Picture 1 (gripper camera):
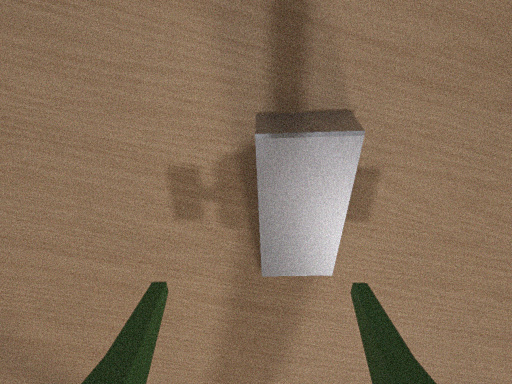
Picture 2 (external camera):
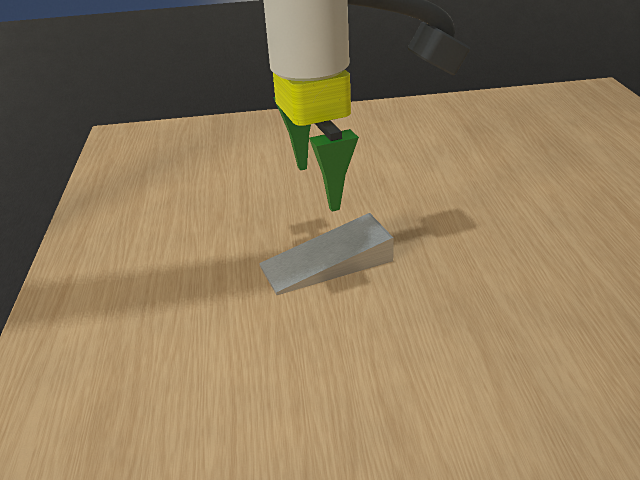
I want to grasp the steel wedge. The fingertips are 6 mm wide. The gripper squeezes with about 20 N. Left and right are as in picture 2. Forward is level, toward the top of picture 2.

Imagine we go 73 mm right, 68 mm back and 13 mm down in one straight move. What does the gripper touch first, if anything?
Nothing
